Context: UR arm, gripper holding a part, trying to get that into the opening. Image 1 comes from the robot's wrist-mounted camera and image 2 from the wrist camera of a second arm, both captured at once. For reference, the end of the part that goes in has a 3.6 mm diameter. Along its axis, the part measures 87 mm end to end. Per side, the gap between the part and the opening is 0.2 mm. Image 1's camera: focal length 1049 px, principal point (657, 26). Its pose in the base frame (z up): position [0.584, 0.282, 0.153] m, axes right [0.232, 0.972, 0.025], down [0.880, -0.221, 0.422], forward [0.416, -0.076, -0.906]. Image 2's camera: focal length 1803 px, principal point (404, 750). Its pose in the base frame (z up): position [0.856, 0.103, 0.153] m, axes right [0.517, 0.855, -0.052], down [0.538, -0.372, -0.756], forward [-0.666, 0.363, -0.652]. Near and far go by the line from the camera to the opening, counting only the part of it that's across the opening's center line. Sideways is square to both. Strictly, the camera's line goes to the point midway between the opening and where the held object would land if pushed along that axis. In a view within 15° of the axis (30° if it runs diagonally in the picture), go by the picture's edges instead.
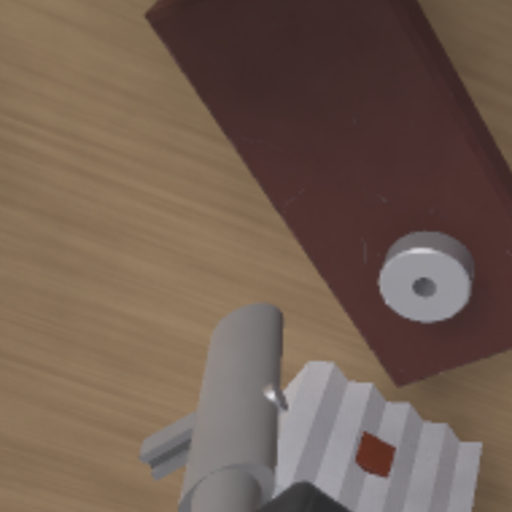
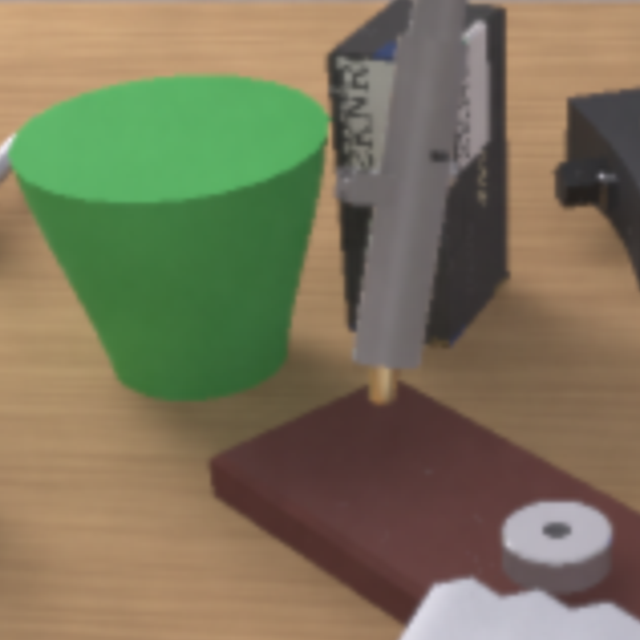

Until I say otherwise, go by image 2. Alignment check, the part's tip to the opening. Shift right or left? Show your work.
Leading end at (380, 401), opening at (557, 530)
Gap along the axis ≈ 18.9 mm
Pushed straight in, it lands at (388, 521)
Its miss has a component of 168.1 px left
Scale that way ≈ 7.24 px/mm
Offset = 168.1 / 7.24 = 23.2 mm
Answer: Right
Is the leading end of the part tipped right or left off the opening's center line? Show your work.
Leading end at (380, 401)
30 mm back along its center line: (415, 166)
If it were straight, that would be at (365, 183)
The difference has a component of 48.1 px right
At about 8.07 px/mm, that's 48.1 / 8.07 = 6.0 mm
Its tail end leans asin(6.0 / 30) = 12° that way, so its leading end points left
Answer: Left
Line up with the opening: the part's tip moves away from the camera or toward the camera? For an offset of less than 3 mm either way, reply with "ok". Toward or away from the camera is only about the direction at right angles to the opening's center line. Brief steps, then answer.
Image 2: leading end at (380, 401), opening at (557, 530)
Image 1: leading end at (249, 314), opening at (424, 287)
Let g be the gap along the axis, d the offset away from image 2's camera, and s the offset to the right in image 2
s ≈ -23.2 mm
In image 2 it looks 17.1 mm out along the axis: 0.83 g + 0.56 d + 0.03 s = 17.1
In image 1 it looks 9.0 mm out along the axis: 0.64 g - 0.77 d + 0.01 s = 9.0
Solving: g = 18.9 mm, d = 3.7 mm
Answer: Toward
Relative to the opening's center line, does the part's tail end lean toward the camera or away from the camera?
Away
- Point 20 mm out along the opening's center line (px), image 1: (400, 374)
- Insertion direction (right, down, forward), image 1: [-0.03, -0.42, 0.91]
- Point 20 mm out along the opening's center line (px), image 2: (557, 401)
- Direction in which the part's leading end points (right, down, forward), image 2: [-0.15, 0.92, 0.37]
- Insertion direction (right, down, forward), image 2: [0.05, 0.76, 0.65]
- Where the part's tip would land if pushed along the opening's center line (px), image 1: (288, 235)
